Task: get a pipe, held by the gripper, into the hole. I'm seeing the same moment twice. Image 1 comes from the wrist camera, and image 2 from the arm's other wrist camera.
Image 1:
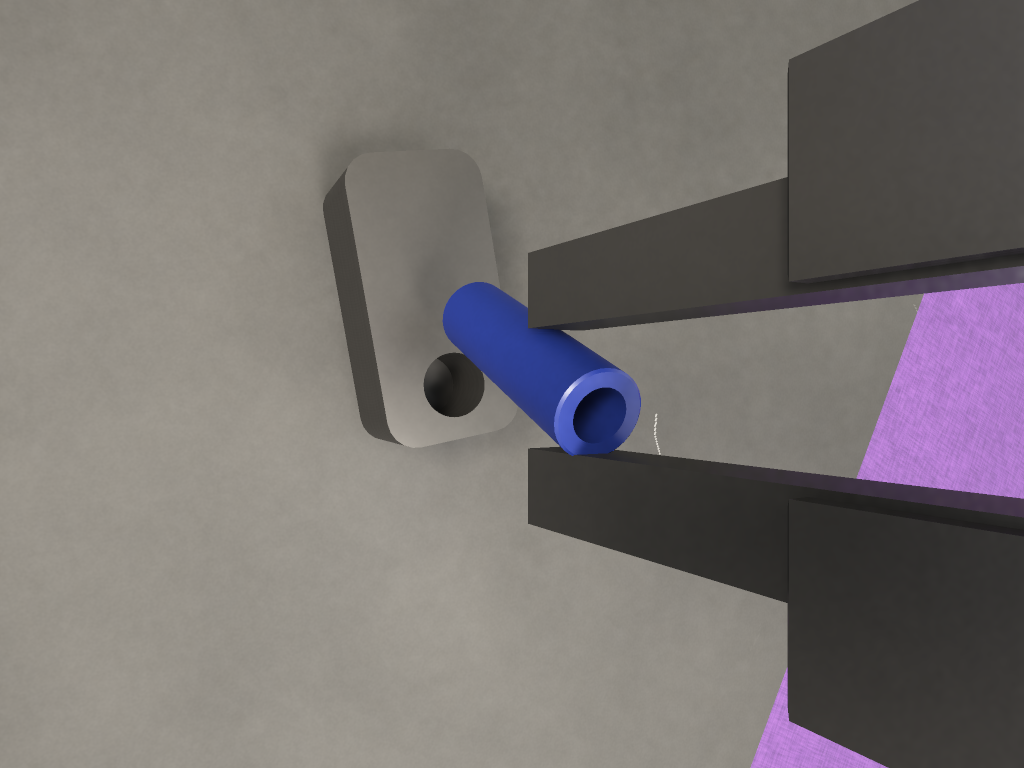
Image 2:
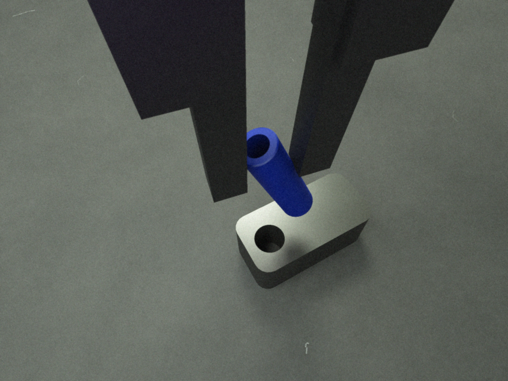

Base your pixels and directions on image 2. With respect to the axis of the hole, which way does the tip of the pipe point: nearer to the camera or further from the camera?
further
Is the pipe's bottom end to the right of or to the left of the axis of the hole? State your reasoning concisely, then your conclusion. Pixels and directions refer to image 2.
Tip at (296, 201), hole at (269, 238)
Gap along the axis ≈ 23.7 mm
Pushed straight in, it lands at (292, 224)
Its miss has a component of 21.8 px to the right
Scale that way ≈ 1.92 px/mm
Offset = 21.8 / 1.92 = 11.4 mm
Answer: right
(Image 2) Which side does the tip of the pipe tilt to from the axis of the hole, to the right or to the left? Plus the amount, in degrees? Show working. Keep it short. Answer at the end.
Tip at (296, 201)
50 mm back along its center line: (259, 150)
If it were straight, that would be at (309, 128)
The difference has a component of 46.6 px to the left
At about 2.91 px/mm, that's 46.6 / 2.91 = 16.0 mm
Its back end leans asin(16.0 / 50) = 19° that way, so its tip points to the right
Answer: right, 19 deg
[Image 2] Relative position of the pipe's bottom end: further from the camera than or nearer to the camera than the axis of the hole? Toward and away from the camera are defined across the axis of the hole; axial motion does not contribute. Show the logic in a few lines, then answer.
Image 2: tip at (296, 201), hole at (269, 238)
Image 1: tip at (476, 316), hole at (454, 384)
Let g be the gap along the axis, d the offset away from image 2's camera, and s the offset to the right in image 2
s ≈ 11.3 mm
In image 2 it looks 17.7 mm out along the axis: 0.41 g + 0.91 d - 0.07 s = 17.7
In image 1 it looks 4.8 mm out along the axis: 0.34 g - 0.84 d + 0.43 s = 4.8
Solving: g = 23.7 mm, d = 9.7 mm
Answer: further
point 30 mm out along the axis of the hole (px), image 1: (503, 384)
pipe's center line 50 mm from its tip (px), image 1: (591, 408)
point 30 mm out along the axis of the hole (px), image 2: (270, 210)
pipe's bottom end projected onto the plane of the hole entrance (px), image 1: (440, 325)
